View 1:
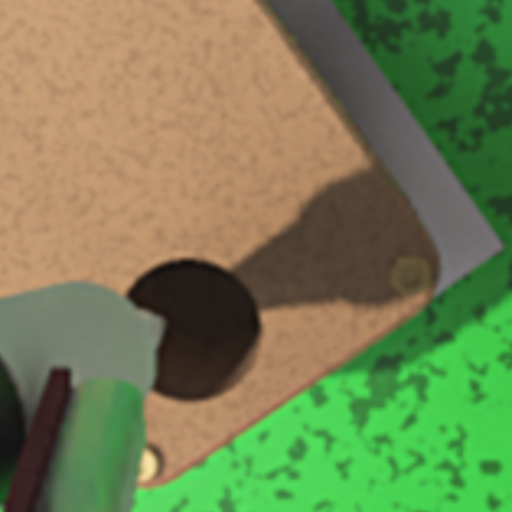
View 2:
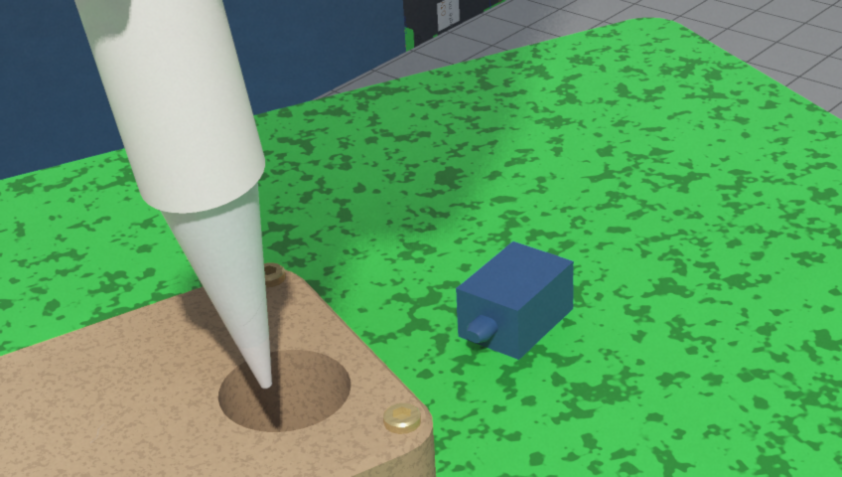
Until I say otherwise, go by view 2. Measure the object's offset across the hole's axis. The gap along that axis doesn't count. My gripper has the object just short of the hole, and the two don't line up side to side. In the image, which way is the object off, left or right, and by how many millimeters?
Left, 2.7 mm

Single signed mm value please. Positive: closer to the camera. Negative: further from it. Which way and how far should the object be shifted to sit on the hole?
-3.2

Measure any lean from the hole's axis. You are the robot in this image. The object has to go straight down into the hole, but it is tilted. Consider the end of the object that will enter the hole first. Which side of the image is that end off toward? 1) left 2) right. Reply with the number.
2

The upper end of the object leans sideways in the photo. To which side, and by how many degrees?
Left, 7°

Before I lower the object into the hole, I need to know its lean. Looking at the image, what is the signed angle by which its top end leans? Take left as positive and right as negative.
7°

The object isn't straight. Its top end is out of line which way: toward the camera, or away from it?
toward

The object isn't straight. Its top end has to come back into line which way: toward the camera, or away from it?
away

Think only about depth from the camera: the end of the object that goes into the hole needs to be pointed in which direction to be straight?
Toward the camera
